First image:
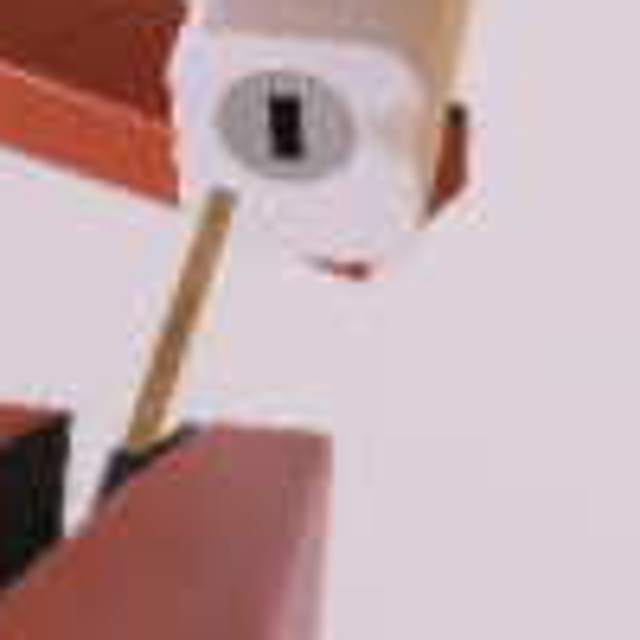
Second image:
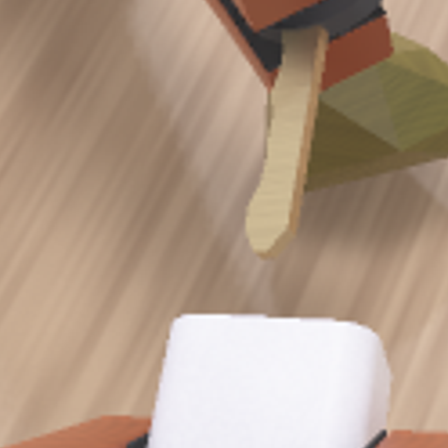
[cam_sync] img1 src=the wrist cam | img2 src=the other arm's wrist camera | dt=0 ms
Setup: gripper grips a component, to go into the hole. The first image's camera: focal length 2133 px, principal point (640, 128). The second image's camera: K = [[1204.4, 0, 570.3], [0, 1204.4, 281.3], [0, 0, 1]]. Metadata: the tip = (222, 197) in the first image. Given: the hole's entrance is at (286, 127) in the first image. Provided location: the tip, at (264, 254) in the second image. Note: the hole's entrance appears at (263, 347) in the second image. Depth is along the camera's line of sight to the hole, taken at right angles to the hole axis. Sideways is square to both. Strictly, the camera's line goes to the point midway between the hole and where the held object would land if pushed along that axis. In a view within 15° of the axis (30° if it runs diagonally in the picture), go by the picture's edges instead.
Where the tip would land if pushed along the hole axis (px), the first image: (250, 116)
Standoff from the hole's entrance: 1.1 cm
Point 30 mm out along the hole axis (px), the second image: (297, 141)

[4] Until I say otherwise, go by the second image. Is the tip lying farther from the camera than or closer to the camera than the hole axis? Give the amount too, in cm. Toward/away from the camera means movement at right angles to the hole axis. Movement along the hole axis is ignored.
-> 0.3 cm closer
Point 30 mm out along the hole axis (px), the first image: (211, 364)
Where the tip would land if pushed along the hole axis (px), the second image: (250, 337)

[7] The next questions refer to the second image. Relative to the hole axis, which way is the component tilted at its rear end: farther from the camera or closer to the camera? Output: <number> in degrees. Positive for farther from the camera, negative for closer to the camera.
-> 0
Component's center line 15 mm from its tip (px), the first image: (181, 319)
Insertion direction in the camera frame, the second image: [-0.05, 0.90, -0.43]
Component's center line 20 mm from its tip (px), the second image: (288, 120)

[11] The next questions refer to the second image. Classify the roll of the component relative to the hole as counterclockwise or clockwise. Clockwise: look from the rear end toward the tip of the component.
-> Clockwise

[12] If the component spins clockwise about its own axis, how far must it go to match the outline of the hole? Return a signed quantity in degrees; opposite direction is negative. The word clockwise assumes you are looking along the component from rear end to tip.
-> -18

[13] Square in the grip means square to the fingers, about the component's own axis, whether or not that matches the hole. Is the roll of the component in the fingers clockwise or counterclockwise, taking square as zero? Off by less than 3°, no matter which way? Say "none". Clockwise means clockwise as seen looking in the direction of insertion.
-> Clockwise

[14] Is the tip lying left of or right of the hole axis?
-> Left

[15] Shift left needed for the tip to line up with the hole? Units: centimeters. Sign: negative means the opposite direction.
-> -0.2

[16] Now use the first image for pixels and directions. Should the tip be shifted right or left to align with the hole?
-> Right

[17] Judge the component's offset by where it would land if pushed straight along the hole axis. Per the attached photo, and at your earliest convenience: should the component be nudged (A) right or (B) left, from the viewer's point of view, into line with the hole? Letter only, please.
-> A
